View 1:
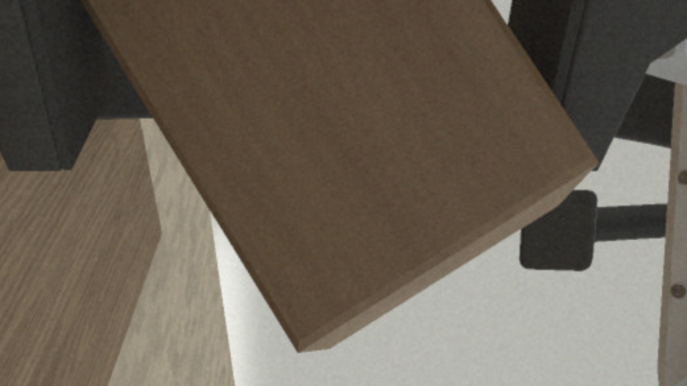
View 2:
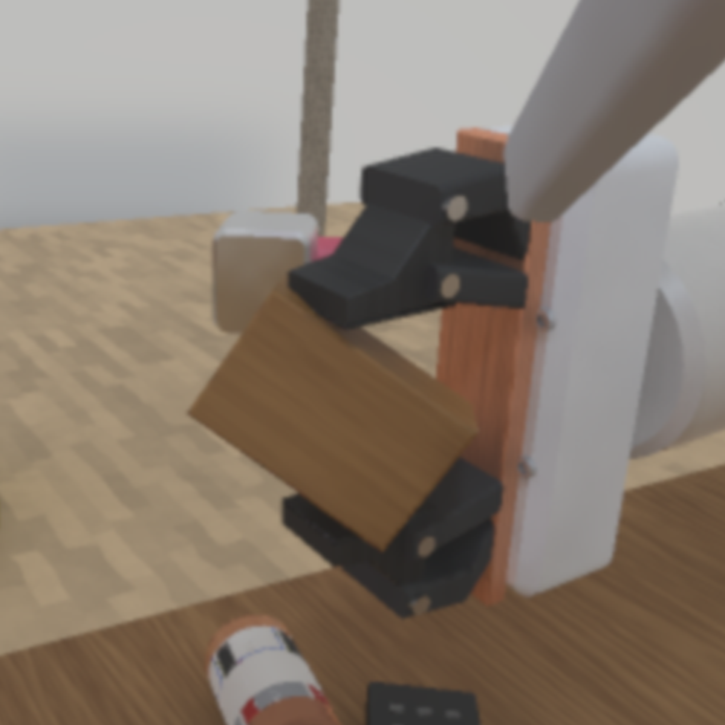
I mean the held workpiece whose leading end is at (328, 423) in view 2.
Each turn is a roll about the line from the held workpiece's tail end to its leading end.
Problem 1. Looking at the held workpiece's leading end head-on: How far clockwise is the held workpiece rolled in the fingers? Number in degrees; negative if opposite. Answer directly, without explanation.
32
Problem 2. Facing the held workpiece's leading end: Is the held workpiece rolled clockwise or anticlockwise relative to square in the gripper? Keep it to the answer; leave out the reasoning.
Clockwise
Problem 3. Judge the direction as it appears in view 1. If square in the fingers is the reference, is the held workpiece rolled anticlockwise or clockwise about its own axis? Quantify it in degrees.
32° anticlockwise
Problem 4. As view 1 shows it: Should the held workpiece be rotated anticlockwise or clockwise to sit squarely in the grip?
Clockwise
